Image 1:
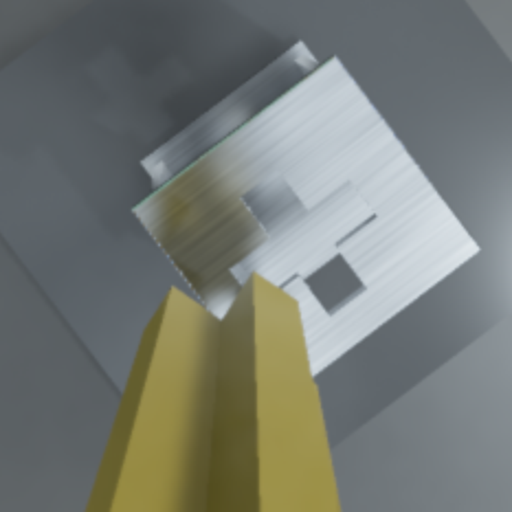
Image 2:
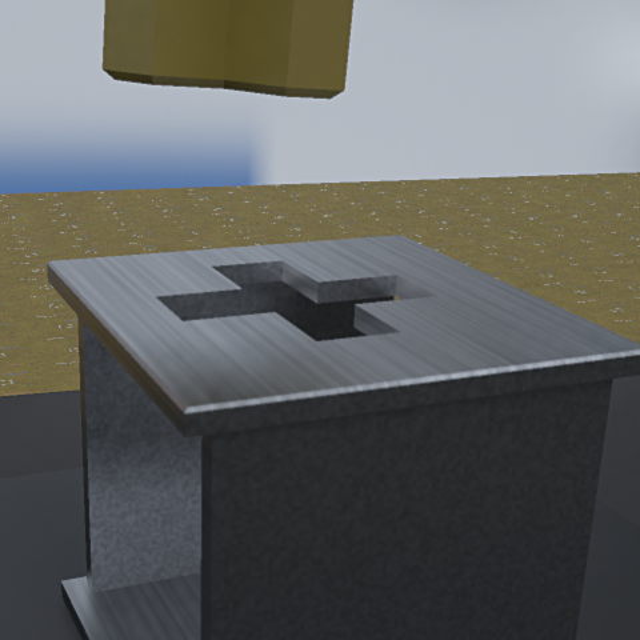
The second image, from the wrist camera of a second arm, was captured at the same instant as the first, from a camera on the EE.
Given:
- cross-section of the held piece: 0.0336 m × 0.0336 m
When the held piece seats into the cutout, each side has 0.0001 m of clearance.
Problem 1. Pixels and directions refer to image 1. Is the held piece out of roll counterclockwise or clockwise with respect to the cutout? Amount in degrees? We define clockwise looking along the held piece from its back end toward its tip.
20 degrees counterclockwise
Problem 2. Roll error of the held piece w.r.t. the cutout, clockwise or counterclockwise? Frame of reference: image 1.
Counterclockwise
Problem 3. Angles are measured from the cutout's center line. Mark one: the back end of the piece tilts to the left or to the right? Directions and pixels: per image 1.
left
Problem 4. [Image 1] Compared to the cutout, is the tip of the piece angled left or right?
Right.
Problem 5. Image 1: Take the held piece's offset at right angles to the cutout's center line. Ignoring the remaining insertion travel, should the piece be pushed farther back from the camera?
No.
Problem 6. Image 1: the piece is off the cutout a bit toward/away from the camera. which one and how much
away, 8.8 mm
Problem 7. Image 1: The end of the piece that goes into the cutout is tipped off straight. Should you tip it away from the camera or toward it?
toward
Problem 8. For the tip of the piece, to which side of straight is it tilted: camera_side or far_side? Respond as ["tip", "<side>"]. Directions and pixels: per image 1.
["tip", "far_side"]
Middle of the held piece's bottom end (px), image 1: (229, 354)
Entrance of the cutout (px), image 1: (303, 243)
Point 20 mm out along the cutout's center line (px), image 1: (319, 274)
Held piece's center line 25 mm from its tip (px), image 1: (226, 415)
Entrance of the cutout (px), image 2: (297, 296)
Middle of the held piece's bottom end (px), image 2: (226, 87)
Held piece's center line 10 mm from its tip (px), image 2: (232, 9)
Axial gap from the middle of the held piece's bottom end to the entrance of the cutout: 22.7 mm
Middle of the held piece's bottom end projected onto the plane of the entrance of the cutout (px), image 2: (224, 252)
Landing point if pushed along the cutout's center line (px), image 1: (222, 308)
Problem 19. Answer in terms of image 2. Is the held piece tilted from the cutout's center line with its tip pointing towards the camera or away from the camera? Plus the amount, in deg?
4 degrees towards
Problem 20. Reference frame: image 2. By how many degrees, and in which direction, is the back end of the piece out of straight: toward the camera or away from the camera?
4°, away from the camera
